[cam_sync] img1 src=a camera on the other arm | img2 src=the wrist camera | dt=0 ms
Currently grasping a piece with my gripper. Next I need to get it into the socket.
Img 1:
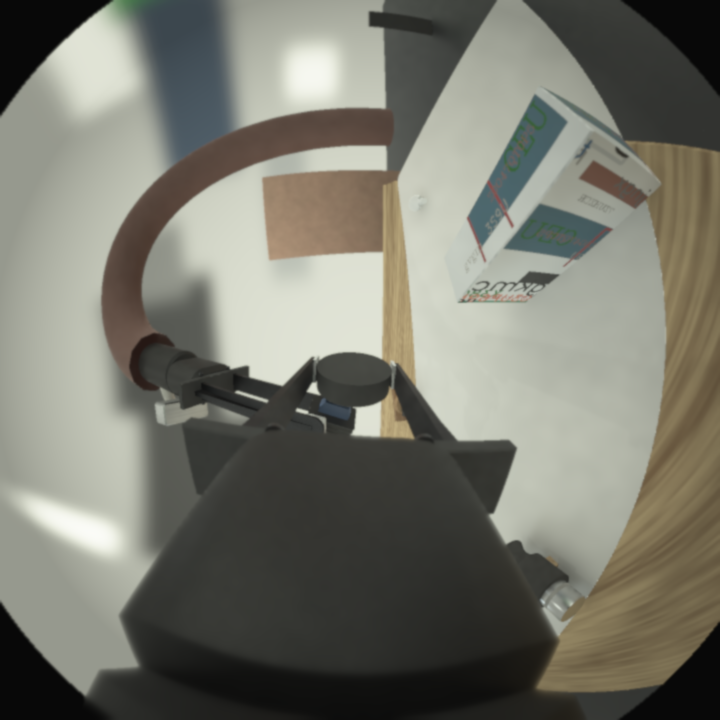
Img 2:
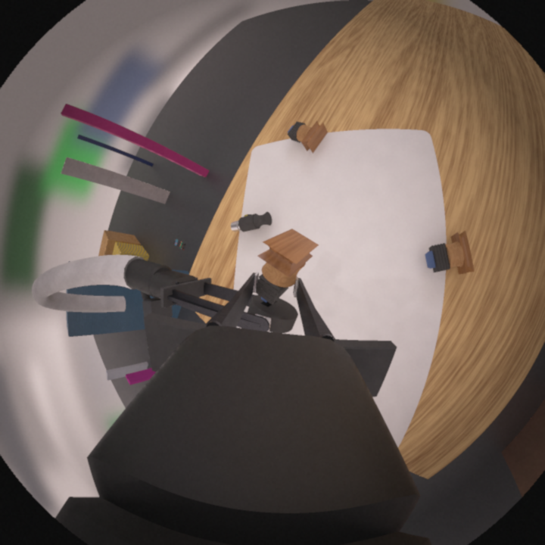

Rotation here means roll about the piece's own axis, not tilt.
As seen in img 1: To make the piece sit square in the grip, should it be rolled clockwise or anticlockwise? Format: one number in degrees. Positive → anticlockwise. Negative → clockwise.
-26
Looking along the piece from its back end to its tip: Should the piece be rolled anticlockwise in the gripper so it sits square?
Yes
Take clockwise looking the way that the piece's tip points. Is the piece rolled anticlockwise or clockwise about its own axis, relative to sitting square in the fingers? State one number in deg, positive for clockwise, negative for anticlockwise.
26
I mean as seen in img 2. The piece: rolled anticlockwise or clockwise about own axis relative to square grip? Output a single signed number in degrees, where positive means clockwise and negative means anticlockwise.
26
